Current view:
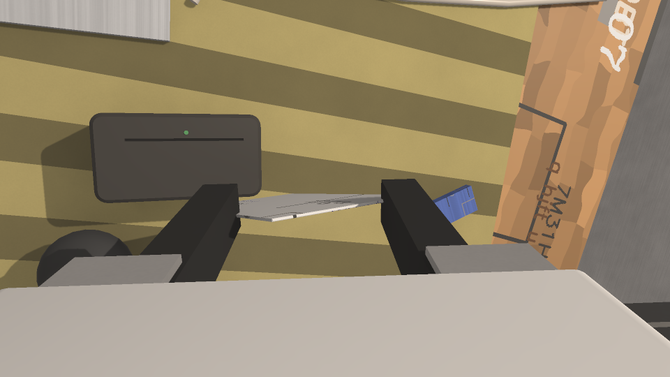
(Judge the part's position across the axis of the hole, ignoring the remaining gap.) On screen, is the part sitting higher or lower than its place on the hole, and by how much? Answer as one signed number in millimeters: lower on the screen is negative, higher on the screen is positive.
-28.8 mm

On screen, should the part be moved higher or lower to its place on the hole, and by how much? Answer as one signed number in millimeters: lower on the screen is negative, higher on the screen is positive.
+28.8 mm

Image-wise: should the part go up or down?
Up

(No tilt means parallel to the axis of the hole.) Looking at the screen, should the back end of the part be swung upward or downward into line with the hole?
downward

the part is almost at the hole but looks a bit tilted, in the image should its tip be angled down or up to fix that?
its tip should be angled up.

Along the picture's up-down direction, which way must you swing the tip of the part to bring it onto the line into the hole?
Upward

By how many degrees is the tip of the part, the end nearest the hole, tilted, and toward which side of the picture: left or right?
16° to the left

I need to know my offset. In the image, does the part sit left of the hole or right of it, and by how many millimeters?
Right of it, 24.0 mm

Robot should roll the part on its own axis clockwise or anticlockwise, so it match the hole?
clockwise

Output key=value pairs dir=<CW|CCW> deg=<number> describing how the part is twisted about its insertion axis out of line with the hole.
dir=CCW deg=3

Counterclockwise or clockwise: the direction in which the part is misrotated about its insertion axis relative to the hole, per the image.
counterclockwise
